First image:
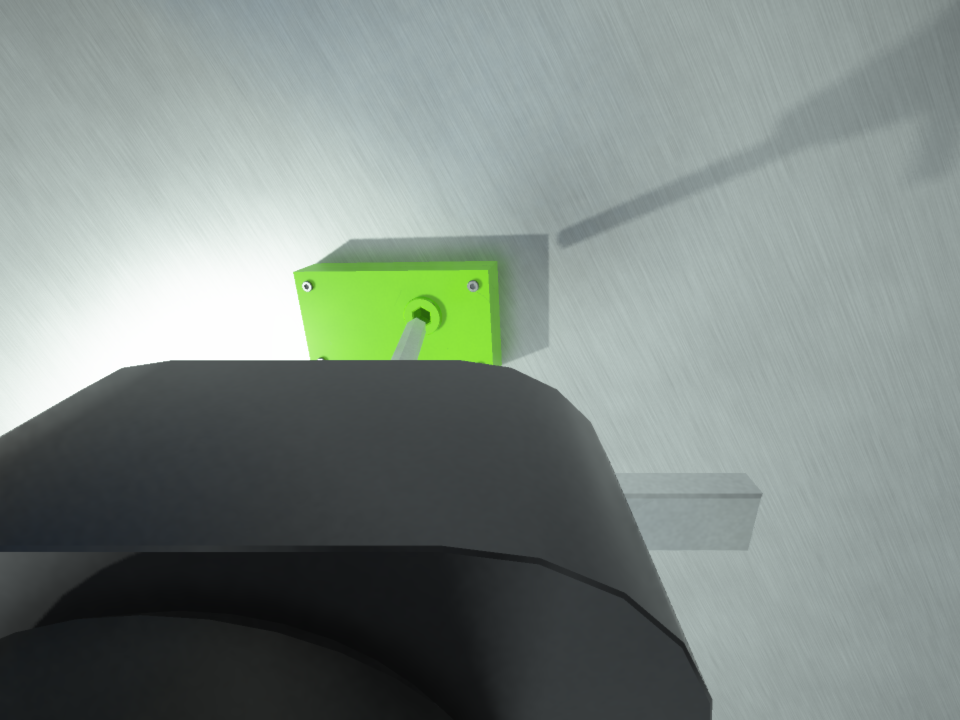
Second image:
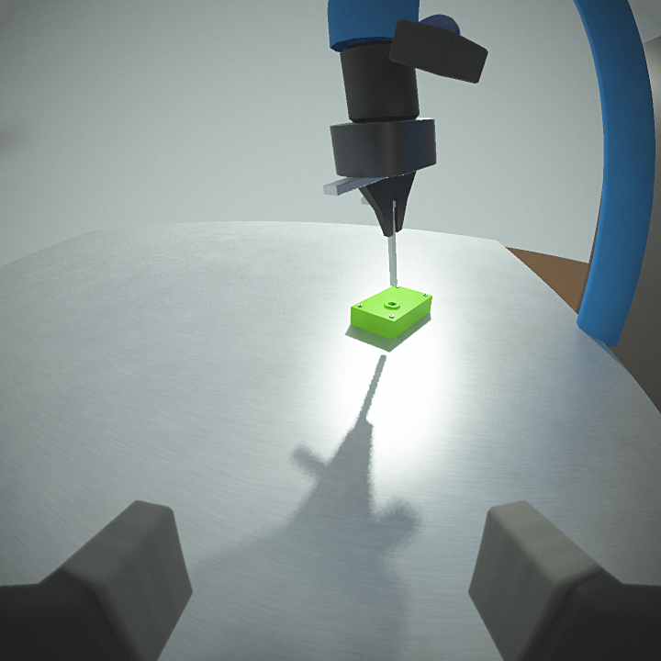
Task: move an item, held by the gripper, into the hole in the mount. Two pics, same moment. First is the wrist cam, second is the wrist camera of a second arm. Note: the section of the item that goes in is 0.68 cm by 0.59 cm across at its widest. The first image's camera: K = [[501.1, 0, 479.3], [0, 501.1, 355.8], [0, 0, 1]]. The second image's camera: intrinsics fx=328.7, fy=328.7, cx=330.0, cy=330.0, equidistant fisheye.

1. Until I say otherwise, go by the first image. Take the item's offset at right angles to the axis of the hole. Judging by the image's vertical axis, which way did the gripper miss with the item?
Up
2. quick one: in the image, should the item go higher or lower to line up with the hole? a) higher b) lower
b
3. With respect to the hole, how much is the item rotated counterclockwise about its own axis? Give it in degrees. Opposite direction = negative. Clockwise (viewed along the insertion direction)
-3.3
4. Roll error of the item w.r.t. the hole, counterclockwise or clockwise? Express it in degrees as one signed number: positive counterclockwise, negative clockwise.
-3.3
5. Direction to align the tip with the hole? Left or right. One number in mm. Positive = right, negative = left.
-5
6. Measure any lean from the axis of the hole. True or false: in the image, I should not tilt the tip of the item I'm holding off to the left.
True
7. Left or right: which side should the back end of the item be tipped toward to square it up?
Left
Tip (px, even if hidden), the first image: [416, 327]
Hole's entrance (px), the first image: [421, 317]
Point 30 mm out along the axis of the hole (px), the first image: [389, 345]
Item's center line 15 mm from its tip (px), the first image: [410, 342]
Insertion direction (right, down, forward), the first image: [0.23, -0.36, 0.90]
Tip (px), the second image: [393, 285]
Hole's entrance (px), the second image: [392, 303]
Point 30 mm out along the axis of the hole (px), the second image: [395, 270]
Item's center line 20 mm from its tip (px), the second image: [392, 263]
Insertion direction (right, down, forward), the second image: [-0.01, 0.88, 0.47]
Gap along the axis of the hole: 19 mm
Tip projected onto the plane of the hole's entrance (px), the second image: [391, 306]
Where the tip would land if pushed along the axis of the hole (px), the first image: [434, 310]
